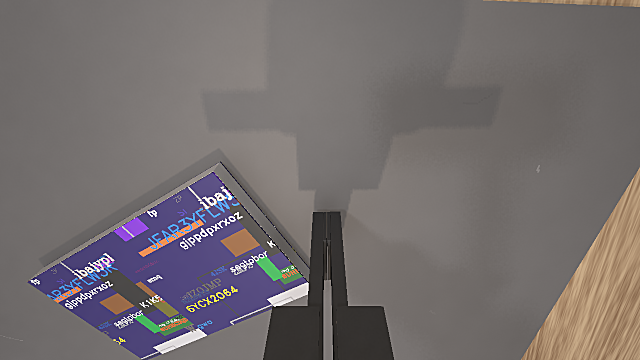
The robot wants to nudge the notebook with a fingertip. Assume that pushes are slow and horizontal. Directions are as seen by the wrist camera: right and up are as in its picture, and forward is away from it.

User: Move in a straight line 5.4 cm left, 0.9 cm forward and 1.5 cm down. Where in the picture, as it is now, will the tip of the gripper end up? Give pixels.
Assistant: (222, 257)

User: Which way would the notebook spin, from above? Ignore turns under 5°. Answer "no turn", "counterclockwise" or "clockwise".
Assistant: no turn
